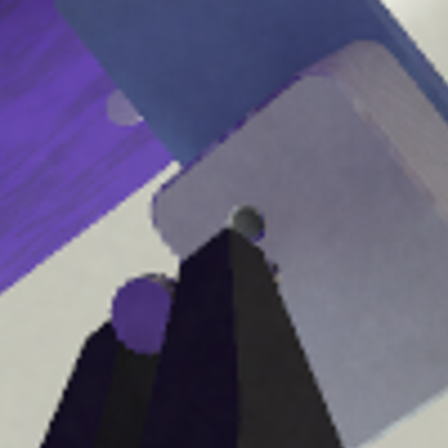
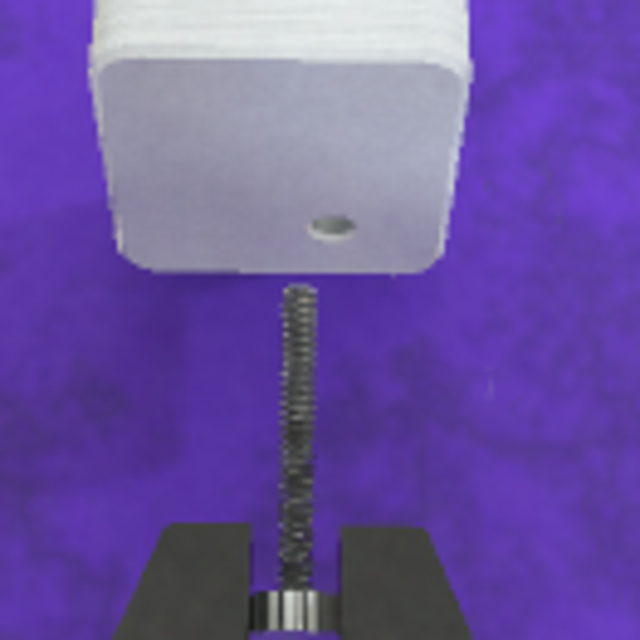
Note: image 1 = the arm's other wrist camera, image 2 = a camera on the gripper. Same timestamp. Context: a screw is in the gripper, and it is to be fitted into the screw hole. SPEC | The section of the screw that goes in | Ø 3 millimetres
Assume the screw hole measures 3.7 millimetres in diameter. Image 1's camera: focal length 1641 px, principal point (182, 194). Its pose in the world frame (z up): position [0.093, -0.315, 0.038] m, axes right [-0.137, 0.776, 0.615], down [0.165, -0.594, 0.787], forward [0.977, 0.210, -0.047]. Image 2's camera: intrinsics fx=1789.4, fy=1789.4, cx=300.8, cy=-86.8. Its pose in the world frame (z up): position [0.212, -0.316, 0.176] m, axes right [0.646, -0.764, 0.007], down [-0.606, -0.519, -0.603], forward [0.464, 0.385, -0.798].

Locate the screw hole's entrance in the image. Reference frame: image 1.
(246, 224)
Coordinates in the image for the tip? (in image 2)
(300, 290)
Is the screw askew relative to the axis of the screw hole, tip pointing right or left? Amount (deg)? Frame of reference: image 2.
0.1° right
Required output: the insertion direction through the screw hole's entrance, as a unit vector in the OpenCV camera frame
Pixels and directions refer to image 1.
[0.39, -0.25, 0.89]
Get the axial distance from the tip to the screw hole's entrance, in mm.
8
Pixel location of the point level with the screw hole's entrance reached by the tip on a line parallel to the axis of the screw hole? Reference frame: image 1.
(296, 251)
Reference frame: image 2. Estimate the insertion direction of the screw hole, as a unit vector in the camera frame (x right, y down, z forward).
[0.01, -0.80, 0.60]
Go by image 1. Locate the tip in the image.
(270, 274)
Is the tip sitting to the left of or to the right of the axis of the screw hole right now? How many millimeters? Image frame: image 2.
3 mm left
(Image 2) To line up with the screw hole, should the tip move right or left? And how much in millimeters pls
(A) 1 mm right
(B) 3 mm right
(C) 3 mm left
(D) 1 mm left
B
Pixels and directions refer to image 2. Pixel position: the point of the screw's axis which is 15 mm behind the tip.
(297, 482)
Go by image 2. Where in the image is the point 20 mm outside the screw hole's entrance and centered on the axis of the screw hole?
(332, 456)
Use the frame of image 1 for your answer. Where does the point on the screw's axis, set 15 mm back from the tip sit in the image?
(201, 297)
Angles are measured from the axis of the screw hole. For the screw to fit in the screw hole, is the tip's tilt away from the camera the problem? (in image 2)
No
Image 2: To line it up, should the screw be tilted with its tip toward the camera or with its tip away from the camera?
Tilt it 10.3° with its tip away from the camera.
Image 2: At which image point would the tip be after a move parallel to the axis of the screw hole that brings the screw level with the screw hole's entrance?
(301, 197)
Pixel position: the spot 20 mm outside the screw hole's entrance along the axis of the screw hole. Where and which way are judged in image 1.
(175, 277)
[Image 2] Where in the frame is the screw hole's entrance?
(332, 229)
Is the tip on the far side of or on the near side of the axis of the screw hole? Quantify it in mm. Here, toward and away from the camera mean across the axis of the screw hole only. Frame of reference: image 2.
6 mm to the near side
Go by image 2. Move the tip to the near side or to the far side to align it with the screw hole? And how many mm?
6 mm to the far side
